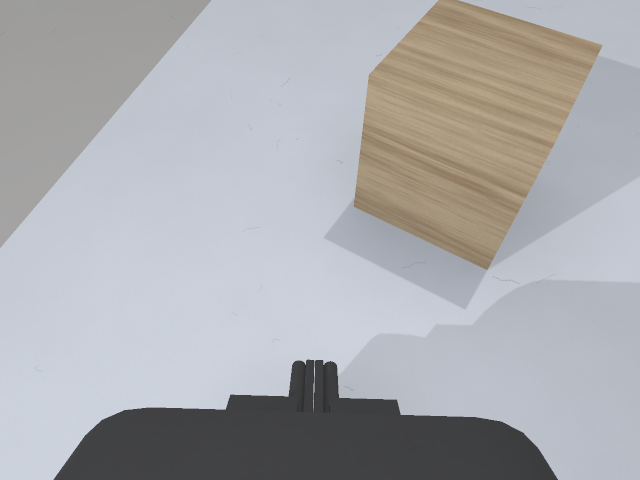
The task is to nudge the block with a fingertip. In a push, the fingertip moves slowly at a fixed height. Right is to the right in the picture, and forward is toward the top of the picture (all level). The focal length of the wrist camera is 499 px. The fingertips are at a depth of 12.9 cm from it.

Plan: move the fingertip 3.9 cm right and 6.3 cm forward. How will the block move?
It slides along with almost no turn.
